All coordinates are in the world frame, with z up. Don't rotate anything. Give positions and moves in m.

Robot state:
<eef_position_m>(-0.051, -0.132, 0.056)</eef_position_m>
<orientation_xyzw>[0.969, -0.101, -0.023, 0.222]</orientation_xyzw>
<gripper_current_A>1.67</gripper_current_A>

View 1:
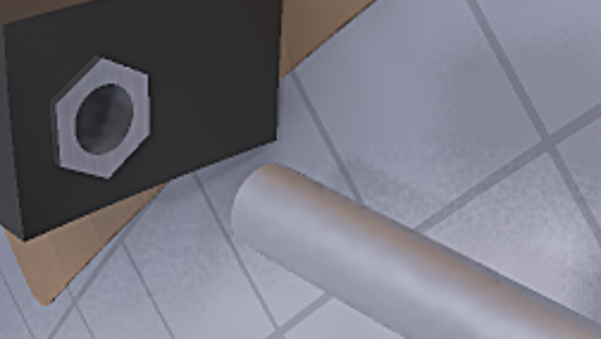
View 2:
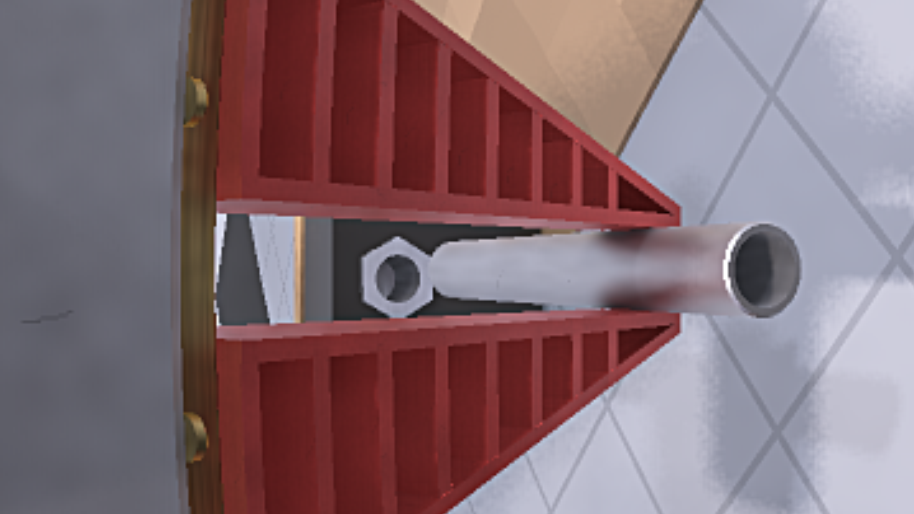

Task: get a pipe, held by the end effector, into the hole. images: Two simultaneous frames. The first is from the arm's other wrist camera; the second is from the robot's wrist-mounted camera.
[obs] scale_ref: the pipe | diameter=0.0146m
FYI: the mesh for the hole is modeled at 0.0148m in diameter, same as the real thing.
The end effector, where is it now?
(-0.051, -0.132, 0.056)
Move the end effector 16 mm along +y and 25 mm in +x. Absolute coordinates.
(-0.026, -0.116, 0.056)
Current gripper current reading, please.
1.67 A
